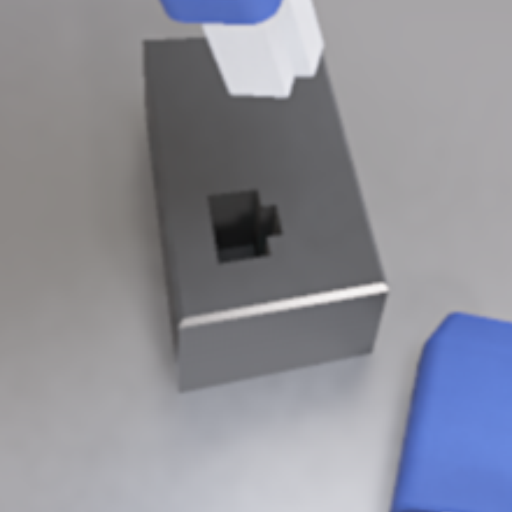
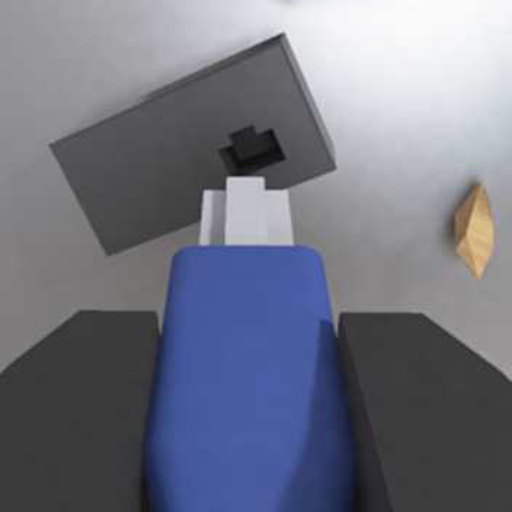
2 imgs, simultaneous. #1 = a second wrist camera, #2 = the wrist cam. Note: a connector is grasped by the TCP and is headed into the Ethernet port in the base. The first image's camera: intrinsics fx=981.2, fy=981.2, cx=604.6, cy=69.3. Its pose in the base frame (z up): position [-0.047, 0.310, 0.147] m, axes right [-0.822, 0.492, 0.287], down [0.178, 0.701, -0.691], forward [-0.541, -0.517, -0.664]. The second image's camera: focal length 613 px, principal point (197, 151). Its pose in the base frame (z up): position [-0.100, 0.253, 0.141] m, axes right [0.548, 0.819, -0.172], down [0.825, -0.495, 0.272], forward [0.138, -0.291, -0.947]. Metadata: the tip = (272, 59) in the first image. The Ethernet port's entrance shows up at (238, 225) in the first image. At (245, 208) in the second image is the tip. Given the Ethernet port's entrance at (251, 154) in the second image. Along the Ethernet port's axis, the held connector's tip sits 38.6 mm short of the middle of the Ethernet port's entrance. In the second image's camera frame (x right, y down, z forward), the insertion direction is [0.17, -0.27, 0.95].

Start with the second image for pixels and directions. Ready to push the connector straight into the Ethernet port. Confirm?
Not yet. Tilt the connector's tail end 10 degrees left and 13 degrees toward the camera, pivoting on its tip. Roll it 24 degrees counterclockwise, as seen from its tail end. Shift the connector 2 mm left and 4 mm away from the camera. Then push it straight in.
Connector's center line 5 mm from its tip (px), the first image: (263, 30)
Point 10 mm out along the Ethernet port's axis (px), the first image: (241, 183)
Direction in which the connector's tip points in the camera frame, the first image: [-0.03, 0.65, 0.76]
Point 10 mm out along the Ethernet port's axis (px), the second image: (247, 169)
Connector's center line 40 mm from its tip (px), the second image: (249, 478)
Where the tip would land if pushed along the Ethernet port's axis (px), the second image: (264, 139)
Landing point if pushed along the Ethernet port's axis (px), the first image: (256, 243)
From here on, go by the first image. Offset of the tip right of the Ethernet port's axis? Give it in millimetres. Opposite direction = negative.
3
